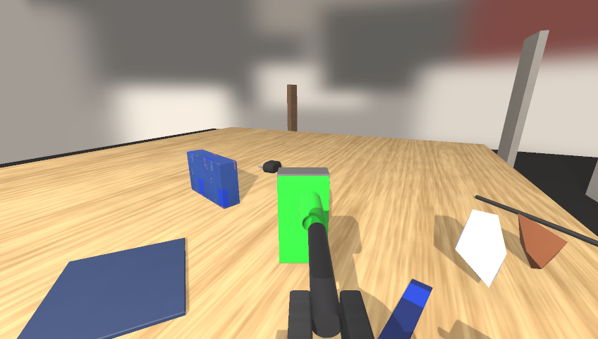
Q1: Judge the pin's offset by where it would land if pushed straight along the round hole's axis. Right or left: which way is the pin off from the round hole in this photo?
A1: It's off to the right.

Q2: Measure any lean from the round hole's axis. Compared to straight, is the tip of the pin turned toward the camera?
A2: No

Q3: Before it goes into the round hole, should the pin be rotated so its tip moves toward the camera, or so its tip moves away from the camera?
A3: It should be rotated so its tip moves toward the camera.

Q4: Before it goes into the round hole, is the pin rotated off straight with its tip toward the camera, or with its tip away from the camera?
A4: It's rotated with its tip away from the camera.

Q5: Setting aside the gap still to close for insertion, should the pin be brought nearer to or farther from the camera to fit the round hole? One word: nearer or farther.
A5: nearer
